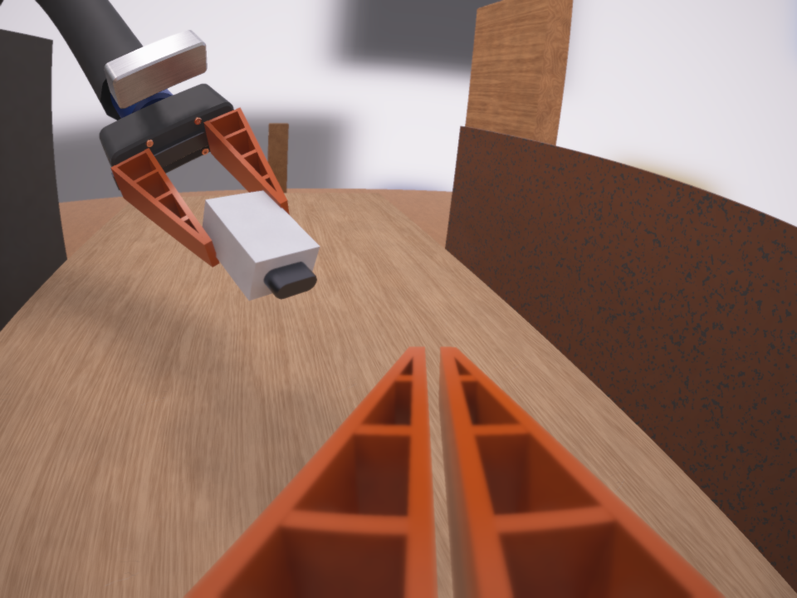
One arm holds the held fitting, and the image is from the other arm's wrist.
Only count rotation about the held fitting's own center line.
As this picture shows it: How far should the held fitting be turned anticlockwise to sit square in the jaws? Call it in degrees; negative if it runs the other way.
21
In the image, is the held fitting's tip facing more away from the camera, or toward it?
Toward
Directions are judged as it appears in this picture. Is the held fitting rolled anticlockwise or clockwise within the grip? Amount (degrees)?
21° clockwise
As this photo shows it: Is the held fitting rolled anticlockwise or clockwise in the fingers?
Clockwise
